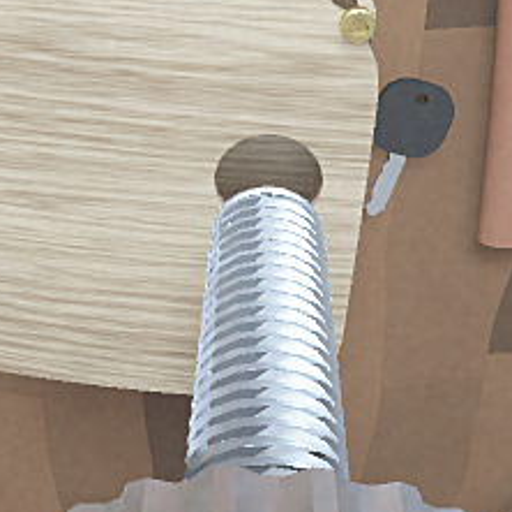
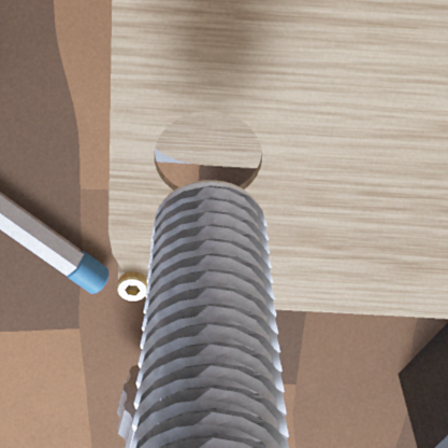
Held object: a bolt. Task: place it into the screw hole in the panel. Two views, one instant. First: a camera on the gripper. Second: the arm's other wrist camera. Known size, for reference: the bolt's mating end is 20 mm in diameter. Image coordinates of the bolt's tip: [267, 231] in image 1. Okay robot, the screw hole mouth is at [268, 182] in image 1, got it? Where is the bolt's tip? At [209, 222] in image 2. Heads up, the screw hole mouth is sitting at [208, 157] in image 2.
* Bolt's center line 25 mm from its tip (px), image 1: [267, 322]
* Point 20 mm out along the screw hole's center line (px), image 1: [268, 239]
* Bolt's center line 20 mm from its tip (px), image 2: [209, 311]
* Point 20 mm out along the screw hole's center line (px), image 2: [207, 226]
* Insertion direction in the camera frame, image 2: [0.00, -0.45, 0.90]
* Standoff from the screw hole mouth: 18.4 mm
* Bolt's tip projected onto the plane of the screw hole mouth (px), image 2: [209, 160]
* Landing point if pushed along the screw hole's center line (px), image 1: [267, 179]
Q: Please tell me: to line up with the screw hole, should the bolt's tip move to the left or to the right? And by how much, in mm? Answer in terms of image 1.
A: 0.3 mm right
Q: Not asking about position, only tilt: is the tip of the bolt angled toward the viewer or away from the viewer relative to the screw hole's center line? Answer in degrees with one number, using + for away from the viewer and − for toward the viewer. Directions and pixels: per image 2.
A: 0
